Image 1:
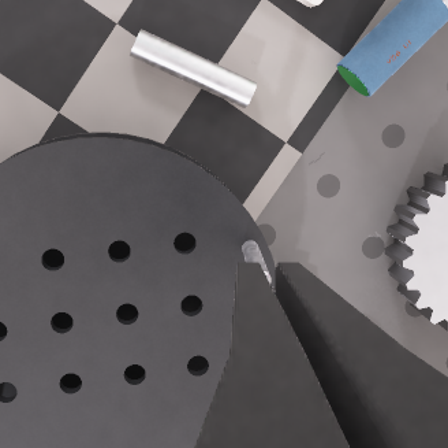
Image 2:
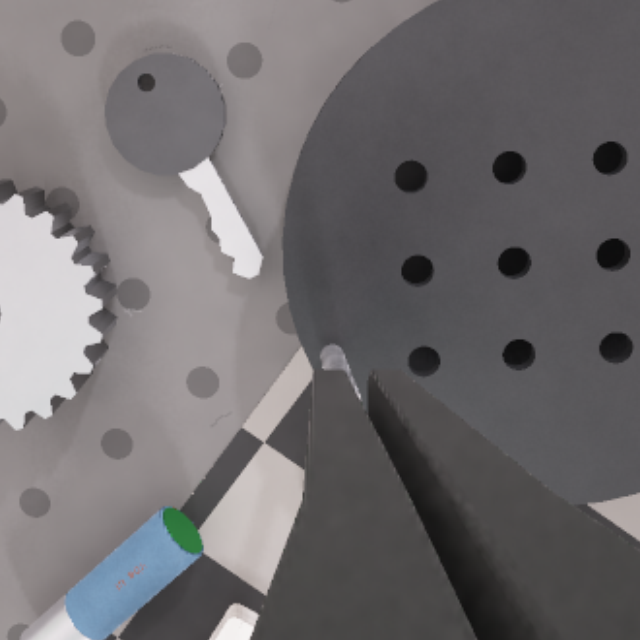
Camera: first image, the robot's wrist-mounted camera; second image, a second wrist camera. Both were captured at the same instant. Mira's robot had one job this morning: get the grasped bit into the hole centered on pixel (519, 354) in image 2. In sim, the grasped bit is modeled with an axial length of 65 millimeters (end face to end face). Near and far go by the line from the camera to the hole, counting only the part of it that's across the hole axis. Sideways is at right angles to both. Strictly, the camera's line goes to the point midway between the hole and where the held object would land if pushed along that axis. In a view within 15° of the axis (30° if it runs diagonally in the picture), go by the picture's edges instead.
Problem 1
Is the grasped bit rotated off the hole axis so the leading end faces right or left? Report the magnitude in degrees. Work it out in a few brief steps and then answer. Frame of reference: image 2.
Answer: Leading end at (331, 355)
10 mm back along its center line: (336, 369)
If it were straight, that would be at (332, 370)
The difference has a component of 4.4 px right
At about 5.07 px/mm, that's 4.4 / 5.07 = 0.9 mm
Its rear end leans asin(0.9 / 10) = 5° that way, so its leading end points left
So: 5 degrees left
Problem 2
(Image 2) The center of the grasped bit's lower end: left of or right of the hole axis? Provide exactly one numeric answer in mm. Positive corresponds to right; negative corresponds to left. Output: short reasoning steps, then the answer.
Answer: Leading end at (331, 355), hole at (519, 354)
Gap along the axis ≈ 1.6 mm
Pushed straight in, it lands at (331, 352)
Its miss has a component of 174.8 px left
Scale that way ≈ 4.88 px/mm
Offset = 174.8 / 4.88 = 35.8 mm
So: -35.8
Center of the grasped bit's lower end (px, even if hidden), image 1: (250, 247)
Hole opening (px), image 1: (119, 251)
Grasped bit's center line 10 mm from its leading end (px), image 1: (253, 257)
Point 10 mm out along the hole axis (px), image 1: (118, 261)
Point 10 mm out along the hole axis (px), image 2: (530, 369)
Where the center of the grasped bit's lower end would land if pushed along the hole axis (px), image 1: (249, 246)
